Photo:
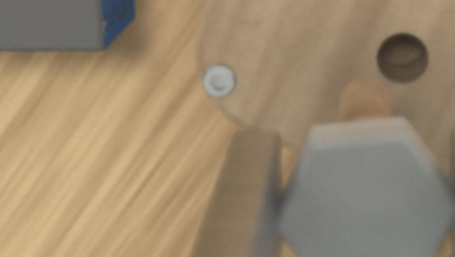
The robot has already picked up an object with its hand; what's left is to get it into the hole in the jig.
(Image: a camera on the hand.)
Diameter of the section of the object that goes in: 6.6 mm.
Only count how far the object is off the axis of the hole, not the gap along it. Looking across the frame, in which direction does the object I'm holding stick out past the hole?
To the left.
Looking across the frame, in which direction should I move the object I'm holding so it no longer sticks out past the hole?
To the right.
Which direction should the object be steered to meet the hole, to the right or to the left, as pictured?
It should be steered to the right.
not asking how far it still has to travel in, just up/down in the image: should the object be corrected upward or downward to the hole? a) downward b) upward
b
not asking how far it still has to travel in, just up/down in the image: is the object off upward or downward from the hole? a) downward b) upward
a
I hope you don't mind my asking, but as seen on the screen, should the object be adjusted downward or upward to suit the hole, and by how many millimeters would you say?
Upward, 6 mm
